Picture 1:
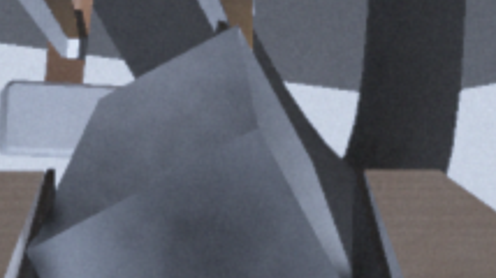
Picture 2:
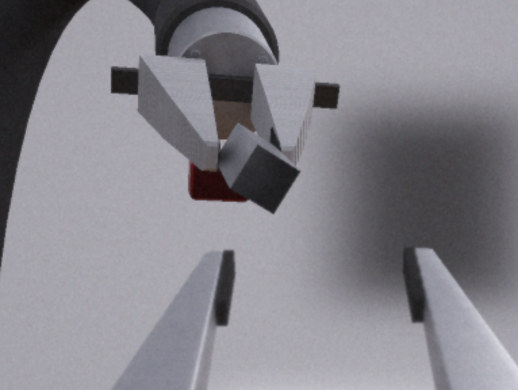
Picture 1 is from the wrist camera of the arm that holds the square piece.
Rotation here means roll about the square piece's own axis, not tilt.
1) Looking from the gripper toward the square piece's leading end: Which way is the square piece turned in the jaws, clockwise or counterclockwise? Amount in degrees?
Counterclockwise, 28 degrees
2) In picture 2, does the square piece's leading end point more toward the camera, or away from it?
Toward
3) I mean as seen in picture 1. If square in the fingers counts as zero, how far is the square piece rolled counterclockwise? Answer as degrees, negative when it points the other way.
28
